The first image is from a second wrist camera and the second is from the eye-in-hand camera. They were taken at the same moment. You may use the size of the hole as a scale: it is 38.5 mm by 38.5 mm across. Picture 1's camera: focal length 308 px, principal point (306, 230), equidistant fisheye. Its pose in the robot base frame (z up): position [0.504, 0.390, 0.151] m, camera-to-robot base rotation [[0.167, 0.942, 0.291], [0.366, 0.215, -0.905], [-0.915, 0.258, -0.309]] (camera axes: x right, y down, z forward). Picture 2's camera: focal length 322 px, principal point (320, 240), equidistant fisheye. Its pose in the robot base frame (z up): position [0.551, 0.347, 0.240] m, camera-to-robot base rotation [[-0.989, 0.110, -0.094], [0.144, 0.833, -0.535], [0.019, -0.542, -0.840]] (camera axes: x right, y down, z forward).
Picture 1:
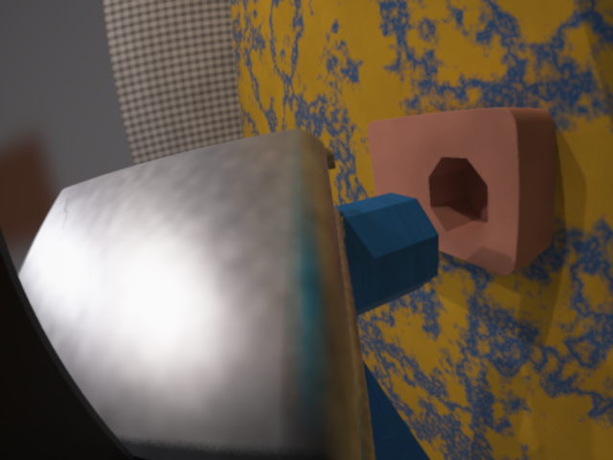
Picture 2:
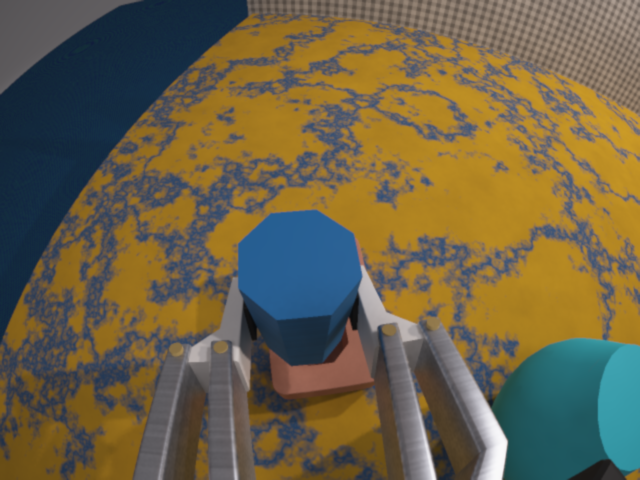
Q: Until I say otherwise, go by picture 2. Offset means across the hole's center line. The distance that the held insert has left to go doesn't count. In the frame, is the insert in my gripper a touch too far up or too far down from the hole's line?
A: down
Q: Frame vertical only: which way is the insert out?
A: Toward the bottom
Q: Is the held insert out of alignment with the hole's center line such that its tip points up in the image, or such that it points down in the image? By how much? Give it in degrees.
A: 0 deg
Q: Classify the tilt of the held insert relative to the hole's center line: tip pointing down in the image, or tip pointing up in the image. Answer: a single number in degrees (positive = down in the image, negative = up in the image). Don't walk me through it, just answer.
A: 0
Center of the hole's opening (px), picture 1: (456, 197)
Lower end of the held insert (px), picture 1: (405, 241)
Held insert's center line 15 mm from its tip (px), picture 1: (375, 251)
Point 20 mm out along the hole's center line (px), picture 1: (427, 206)
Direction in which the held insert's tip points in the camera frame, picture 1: [0.91, -0.25, 0.32]
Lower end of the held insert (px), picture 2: (302, 329)
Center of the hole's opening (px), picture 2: (317, 335)
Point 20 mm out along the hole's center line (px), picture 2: (317, 326)
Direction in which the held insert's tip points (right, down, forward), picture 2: [-0.03, 0.54, 0.84]
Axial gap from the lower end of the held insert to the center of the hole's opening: 39.2 mm
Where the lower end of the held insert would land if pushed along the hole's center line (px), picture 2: (304, 347)
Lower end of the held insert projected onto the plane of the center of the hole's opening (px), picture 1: (467, 217)
